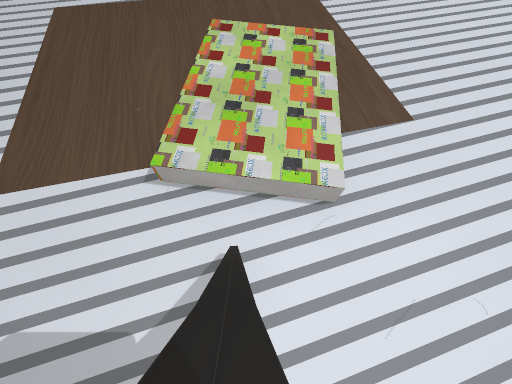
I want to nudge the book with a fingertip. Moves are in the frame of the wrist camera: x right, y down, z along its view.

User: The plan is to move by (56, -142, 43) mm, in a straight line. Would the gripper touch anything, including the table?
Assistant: Yes

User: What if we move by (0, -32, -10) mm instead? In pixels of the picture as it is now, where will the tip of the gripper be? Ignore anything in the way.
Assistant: (232, 202)
